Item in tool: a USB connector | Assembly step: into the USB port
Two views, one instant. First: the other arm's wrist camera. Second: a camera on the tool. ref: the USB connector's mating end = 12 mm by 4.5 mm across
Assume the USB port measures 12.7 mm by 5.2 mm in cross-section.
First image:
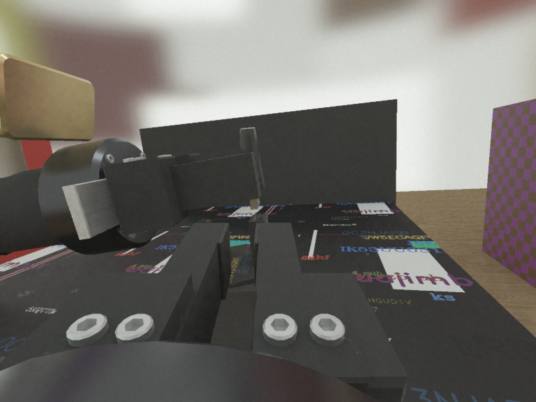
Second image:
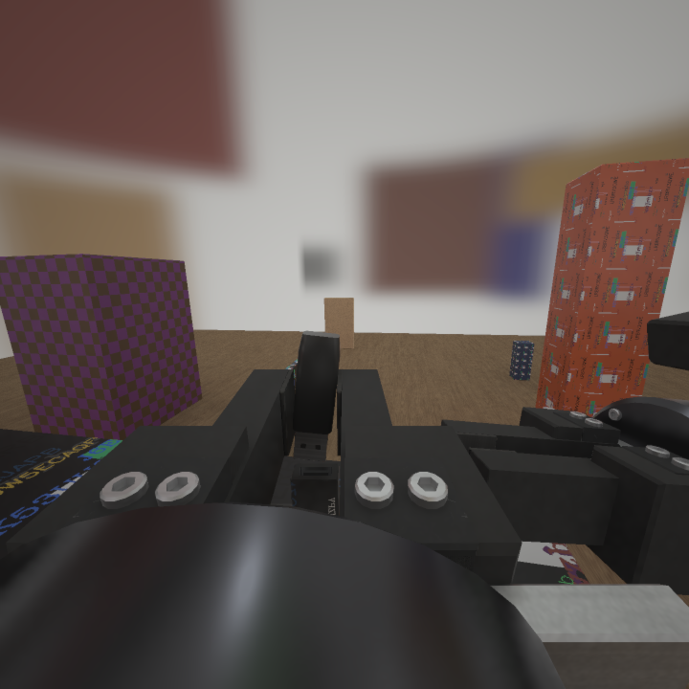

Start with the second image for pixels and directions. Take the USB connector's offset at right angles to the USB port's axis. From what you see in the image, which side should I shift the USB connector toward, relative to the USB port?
The right
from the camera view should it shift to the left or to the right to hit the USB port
to the right
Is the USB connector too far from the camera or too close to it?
Too close to the camera, by 1.1 mm.
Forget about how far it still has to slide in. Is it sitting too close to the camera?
Yes
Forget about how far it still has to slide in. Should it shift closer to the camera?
No
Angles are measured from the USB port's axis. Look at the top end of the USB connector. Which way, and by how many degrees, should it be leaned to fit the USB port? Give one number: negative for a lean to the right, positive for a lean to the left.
+7°
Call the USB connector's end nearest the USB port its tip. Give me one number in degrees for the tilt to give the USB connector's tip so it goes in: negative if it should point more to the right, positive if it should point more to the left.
-7°
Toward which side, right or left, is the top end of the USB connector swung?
right
